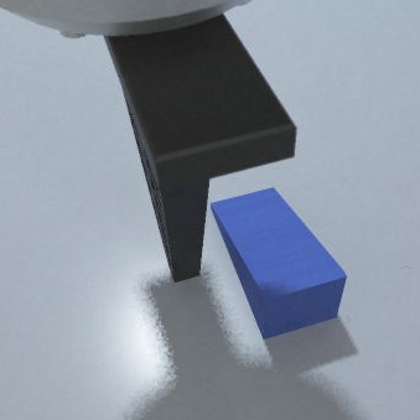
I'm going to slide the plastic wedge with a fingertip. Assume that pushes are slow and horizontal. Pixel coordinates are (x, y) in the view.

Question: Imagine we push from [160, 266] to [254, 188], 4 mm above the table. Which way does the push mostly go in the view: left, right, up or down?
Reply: right

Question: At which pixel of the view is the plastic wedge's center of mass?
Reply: [277, 261]

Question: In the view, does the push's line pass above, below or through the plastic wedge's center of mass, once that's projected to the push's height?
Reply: Above it

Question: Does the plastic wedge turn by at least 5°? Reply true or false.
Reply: true
